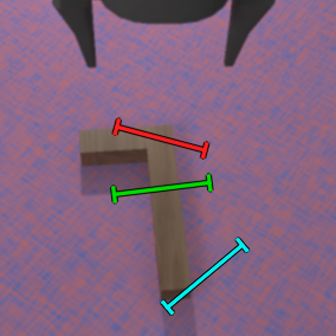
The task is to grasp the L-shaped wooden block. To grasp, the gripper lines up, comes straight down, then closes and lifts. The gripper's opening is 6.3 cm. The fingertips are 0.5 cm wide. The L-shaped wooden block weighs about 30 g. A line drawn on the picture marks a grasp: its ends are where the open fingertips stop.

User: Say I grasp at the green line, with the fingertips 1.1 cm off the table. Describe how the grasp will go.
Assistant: It's held firmly, and lifts cleanly.
